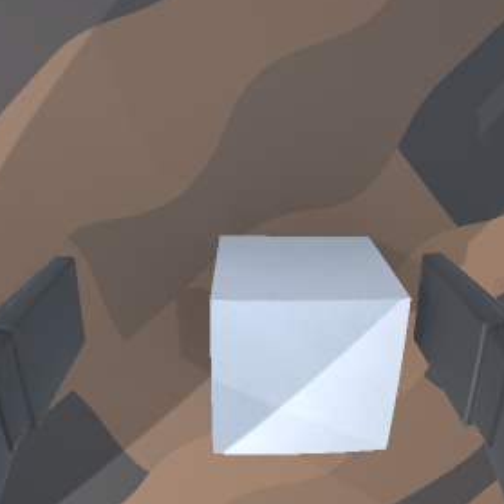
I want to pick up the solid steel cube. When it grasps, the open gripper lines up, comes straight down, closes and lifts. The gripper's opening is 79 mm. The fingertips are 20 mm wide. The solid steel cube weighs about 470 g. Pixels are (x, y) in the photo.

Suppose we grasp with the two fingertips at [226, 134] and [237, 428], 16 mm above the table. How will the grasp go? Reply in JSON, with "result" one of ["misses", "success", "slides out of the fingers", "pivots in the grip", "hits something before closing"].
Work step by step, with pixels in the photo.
Way in: clear.
The fingers overlap it by 23 mm from their tips.
Width at the pads: 39 mm
Once gripped, the pads press on it head-on.
Weight: about 470 g
Center of mass: [298, 339], 16 mm horizontally from the middle of where it's gripped
The pads can hold that.
Answer: {"result": "success"}
